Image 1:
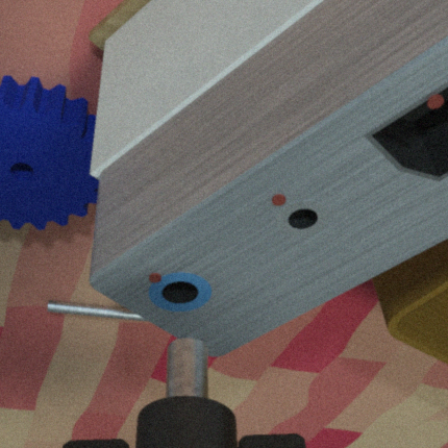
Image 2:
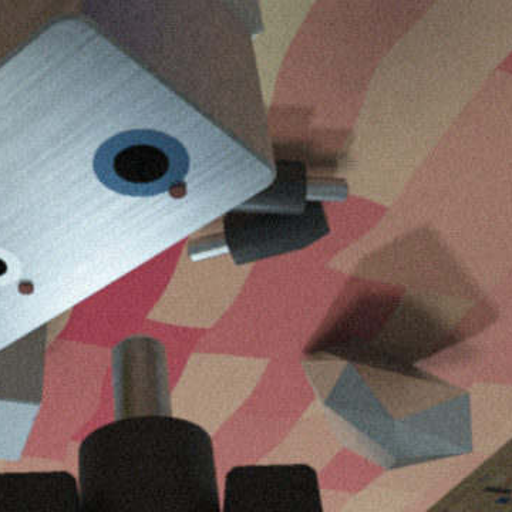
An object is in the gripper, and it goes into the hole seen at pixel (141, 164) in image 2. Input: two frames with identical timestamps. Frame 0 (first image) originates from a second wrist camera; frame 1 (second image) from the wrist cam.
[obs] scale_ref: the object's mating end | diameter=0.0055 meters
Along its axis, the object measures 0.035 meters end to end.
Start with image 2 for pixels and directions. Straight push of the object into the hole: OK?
No. Swing the object's tail end 2° left, pivoting on its leading end. Move the object 0.7 mm right and 9.6 mm towards the camera. Then push it straight in.
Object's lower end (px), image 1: [187, 344]
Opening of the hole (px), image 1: [180, 292]
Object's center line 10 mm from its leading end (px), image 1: [186, 413]
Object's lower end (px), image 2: [138, 345]
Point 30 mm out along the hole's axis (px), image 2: [148, 428]
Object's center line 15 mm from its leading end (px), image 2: [148, 493]
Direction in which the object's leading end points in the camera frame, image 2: [-0.06, -0.66, 0.75]
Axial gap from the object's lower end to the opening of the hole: 16.0 mm
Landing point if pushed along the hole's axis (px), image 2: [135, 222]
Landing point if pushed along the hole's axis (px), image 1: [184, 254]
